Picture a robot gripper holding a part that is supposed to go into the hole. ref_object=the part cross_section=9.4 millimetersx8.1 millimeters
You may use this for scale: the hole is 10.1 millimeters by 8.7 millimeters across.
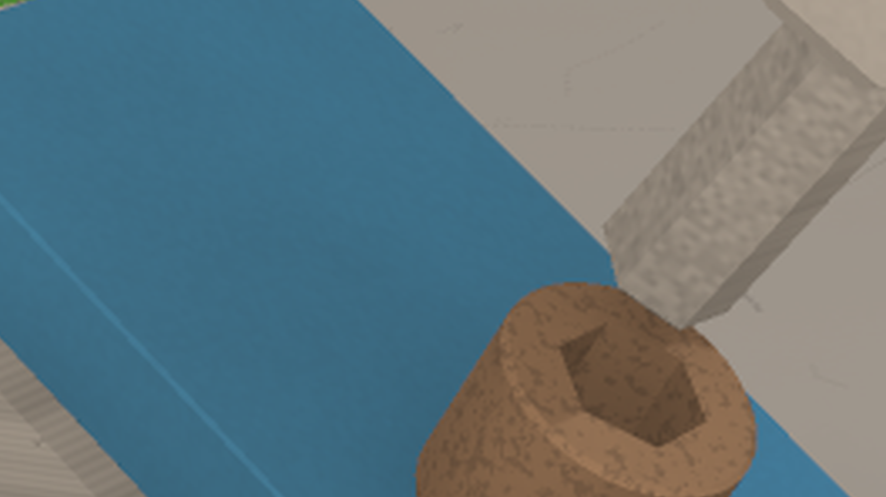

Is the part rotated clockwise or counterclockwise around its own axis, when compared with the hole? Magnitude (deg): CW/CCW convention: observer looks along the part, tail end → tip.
Clockwise, 4°
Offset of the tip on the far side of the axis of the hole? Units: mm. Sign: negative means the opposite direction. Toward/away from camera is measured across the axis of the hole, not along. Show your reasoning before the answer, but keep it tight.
Tip at (659, 274), hole at (633, 384)
Gap along the axis ≈ 1.8 mm
Pushed straight in, it lands at (646, 294)
Its miss has a component of 81.7 px to the far side
Scale that way ≈ 10.05 px/mm
Offset = 81.7 / 10.05 = 8.1 mm
Answer: +8.1
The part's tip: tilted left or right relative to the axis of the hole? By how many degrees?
Left, 7°
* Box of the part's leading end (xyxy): [608, 225, 711, 325]
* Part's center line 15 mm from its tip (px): (797, 122)
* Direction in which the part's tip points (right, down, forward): [-0.58, 0.67, 0.47]
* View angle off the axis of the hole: 53°
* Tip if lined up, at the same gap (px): (646, 363)
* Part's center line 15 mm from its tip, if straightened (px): (773, 102)
